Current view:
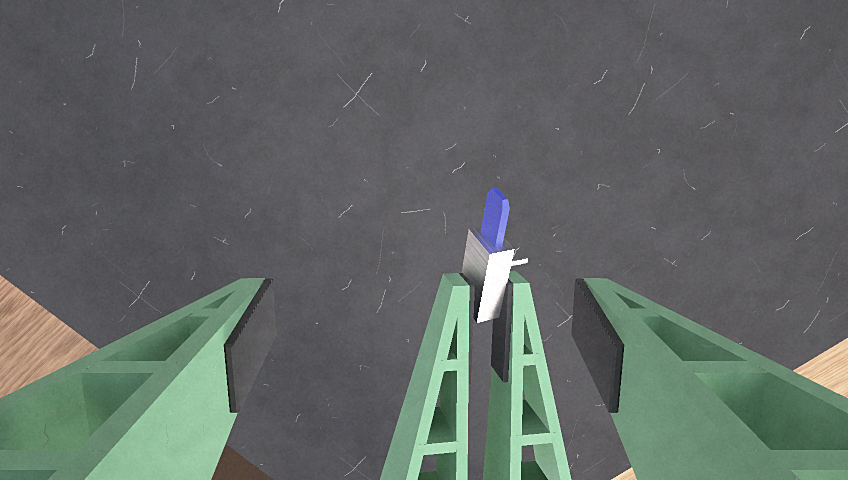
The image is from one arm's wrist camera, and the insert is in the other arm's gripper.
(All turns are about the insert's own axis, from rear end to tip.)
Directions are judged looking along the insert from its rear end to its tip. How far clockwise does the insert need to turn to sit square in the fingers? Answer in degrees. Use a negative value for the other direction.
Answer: -14

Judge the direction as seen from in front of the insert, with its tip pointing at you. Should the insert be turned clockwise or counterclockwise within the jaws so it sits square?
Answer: clockwise

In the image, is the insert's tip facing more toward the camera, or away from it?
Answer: toward

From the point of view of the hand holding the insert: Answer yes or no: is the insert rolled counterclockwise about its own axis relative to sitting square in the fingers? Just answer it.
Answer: no

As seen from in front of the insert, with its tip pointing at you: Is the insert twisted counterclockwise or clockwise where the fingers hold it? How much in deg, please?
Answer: counterclockwise, 14°
